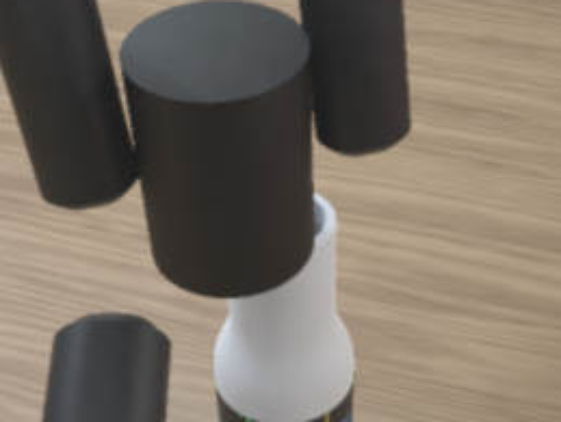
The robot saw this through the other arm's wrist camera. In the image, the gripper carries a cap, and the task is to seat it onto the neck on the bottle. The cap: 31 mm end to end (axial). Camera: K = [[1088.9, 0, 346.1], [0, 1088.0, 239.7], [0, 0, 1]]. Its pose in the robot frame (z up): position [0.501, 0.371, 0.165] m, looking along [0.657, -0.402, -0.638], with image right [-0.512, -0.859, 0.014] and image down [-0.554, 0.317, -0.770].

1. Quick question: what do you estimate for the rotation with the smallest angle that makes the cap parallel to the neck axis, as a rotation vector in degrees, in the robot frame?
[2, 2, 0]

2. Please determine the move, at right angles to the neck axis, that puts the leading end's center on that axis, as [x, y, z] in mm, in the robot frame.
[2.4, -8.3, 0.0]

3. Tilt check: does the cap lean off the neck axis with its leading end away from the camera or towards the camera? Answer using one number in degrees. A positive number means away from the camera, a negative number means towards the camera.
3

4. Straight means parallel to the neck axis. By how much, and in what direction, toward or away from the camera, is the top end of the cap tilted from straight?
3° toward the camera

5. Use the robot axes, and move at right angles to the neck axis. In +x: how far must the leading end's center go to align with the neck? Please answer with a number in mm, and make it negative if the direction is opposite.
2.4

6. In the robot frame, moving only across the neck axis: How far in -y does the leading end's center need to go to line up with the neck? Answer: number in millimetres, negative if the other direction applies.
8.3

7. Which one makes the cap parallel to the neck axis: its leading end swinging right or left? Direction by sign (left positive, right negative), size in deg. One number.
1

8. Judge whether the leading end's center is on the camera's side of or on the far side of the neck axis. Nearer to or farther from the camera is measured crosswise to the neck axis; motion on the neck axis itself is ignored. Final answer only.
Camera's side

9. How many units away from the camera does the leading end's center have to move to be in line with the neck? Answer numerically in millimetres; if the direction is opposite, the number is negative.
5.7

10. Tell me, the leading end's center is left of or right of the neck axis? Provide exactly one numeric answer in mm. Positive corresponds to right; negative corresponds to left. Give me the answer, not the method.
-6.5

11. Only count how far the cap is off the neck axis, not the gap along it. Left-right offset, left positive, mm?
6.5 mm
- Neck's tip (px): (279, 218)
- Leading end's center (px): (233, 242)
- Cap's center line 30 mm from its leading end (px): (215, 54)
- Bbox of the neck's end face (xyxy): [223, 184, 336, 254]
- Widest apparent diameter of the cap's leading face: 163 px
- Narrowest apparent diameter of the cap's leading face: 109 px
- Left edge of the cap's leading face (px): (151, 247)
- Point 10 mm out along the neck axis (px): (277, 160)
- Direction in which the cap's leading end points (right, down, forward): [0.00, 0.74, 0.67]
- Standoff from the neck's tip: 0.7 mm
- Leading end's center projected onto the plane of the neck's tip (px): (233, 246)
